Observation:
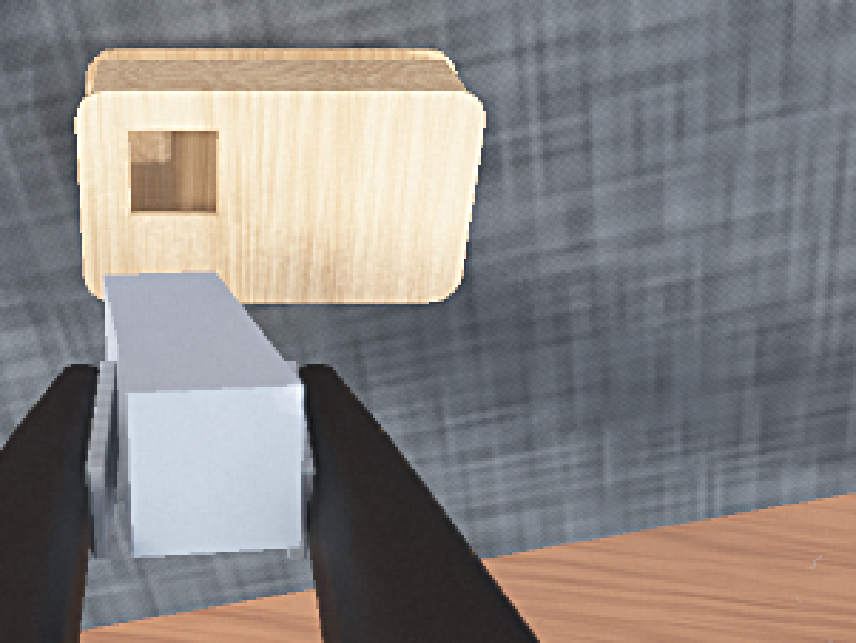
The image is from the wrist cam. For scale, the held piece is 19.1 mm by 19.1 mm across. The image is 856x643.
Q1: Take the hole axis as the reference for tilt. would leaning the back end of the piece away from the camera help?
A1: yes
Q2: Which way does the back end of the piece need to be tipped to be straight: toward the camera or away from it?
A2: The back end needs to be tipped away from the camera.
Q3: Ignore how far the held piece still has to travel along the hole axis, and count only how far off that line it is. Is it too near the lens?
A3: Yes
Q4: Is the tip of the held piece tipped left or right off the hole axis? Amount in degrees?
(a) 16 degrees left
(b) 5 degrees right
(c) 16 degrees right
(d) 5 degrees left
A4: d
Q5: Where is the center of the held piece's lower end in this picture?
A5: (161, 328)
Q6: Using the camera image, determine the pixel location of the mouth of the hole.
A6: (172, 174)
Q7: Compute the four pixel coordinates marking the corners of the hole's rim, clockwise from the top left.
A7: (127, 131), (217, 131), (215, 215), (130, 215)
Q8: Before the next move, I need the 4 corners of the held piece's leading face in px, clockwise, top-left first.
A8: (103, 275), (215, 271), (216, 379), (107, 383)
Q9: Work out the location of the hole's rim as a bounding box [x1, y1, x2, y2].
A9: [127, 131, 217, 215]
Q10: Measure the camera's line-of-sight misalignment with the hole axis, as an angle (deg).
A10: 21
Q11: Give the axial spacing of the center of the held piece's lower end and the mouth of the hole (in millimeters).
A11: 85.4
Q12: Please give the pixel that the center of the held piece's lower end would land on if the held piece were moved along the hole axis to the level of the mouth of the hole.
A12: (168, 155)
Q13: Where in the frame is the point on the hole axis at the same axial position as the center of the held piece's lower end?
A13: (167, 351)
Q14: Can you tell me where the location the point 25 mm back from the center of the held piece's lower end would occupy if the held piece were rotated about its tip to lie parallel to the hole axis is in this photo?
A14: (157, 405)
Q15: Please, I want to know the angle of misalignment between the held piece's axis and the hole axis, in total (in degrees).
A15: 17
